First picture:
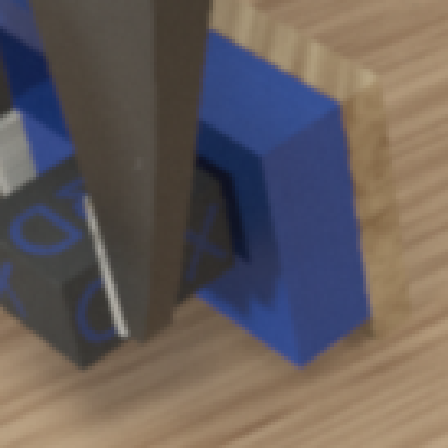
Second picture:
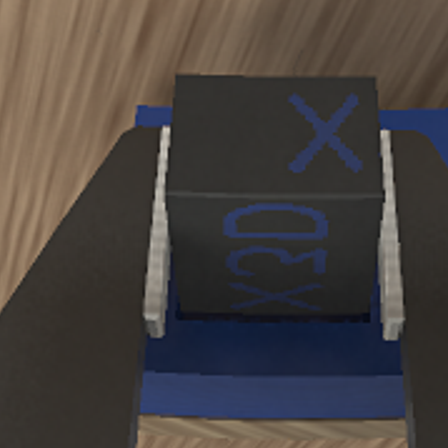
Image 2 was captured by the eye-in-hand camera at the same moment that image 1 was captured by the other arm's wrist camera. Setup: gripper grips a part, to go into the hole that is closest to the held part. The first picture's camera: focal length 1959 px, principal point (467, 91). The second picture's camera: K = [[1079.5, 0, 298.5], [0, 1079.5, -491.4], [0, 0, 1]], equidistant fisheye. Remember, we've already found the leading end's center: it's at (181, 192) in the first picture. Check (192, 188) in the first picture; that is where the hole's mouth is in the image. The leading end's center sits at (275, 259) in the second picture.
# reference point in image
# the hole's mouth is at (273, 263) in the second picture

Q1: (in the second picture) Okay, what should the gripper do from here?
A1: It's lined up and straight, so slide it straight in.
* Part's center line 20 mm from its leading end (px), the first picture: (54, 275)
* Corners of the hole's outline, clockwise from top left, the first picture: (134, 111), (233, 175), (251, 265), (154, 200)
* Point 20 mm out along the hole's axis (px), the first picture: (66, 271)
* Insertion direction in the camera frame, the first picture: [0.70, -0.48, 0.53]
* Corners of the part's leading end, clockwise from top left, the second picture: (189, 203), (362, 205), (368, 314), (181, 312)
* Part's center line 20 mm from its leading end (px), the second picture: (275, 160)
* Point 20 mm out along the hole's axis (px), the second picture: (274, 165)
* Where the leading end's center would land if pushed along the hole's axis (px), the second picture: (275, 265)
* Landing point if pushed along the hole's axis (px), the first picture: (191, 186)
